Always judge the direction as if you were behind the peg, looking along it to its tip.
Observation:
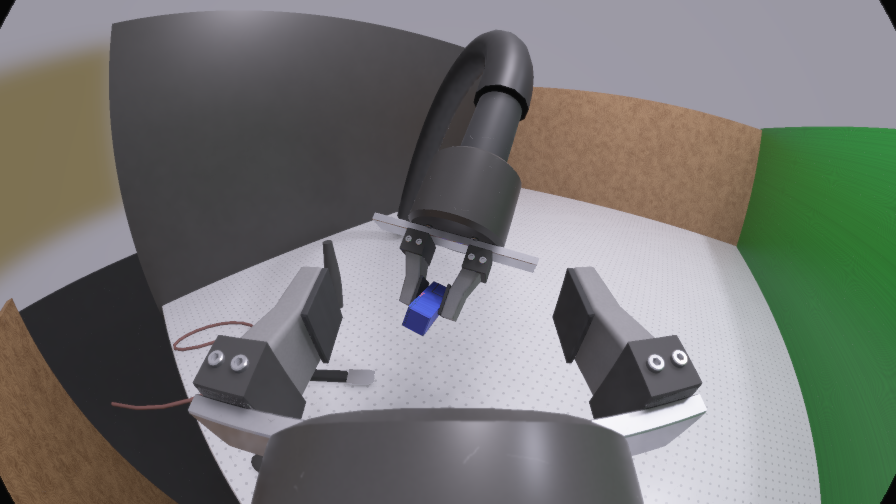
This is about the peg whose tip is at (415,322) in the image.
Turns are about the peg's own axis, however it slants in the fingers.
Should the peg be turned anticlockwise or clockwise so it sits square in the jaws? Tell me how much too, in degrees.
Clockwise, 9°
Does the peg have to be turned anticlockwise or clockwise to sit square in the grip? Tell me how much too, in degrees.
Clockwise, 9°
